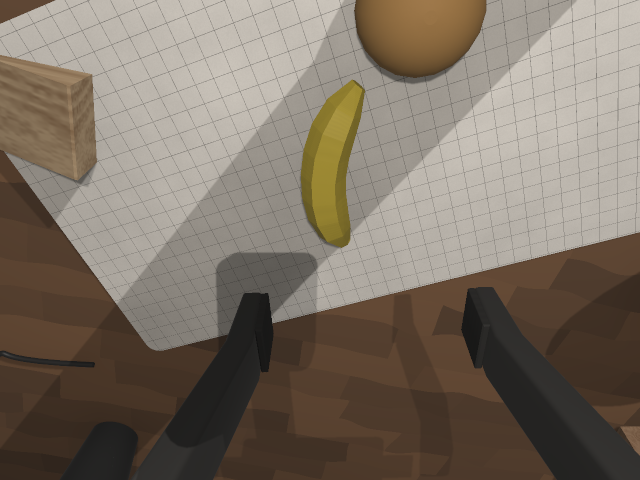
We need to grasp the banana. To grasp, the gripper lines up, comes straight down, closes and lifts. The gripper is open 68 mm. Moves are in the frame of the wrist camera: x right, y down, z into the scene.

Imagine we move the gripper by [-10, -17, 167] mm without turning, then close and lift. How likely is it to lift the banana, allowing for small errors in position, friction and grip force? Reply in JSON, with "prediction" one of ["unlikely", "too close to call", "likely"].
{"prediction": "unlikely"}
